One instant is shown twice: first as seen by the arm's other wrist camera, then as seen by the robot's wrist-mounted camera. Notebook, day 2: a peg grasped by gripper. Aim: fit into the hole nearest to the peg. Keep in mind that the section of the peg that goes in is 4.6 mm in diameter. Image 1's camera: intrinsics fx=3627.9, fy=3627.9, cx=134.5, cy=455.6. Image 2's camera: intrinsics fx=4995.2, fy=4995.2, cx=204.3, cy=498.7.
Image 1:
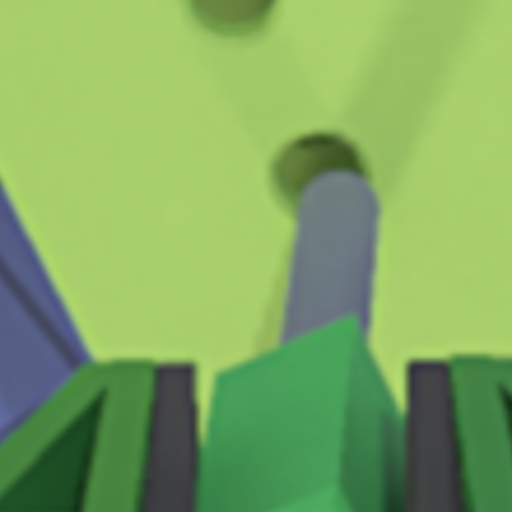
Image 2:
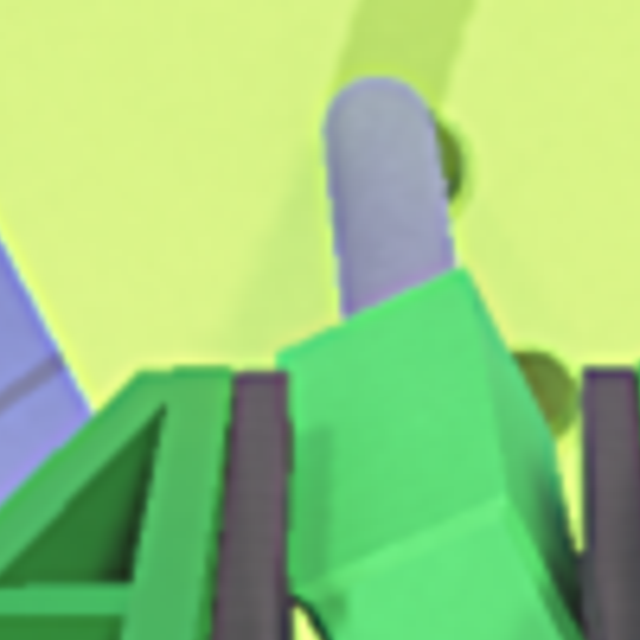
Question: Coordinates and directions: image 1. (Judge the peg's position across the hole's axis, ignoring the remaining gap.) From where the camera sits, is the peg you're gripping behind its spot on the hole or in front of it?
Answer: Behind
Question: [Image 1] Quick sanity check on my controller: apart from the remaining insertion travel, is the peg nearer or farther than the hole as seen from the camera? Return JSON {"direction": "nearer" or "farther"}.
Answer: {"direction": "farther"}
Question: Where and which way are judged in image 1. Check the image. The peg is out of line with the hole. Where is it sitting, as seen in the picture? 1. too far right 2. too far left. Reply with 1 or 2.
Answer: 1
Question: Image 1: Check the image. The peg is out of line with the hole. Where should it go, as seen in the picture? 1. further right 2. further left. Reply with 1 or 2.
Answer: 2
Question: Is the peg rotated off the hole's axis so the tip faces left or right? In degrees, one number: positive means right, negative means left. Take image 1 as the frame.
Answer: +1.5
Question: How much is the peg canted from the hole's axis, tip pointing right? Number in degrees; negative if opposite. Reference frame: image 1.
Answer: +1.5
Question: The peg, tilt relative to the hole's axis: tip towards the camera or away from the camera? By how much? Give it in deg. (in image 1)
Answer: 0.1 deg towards
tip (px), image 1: [340, 210]
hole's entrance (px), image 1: [319, 176]
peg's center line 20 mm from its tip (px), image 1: [325, 333]
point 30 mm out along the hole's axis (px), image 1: [309, 365]
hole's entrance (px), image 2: [406, 172]
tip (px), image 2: [377, 129]
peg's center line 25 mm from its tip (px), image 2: [407, 341]
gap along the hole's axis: 0.2 mm
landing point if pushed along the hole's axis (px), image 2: [377, 128]
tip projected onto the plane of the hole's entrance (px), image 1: [340, 209]
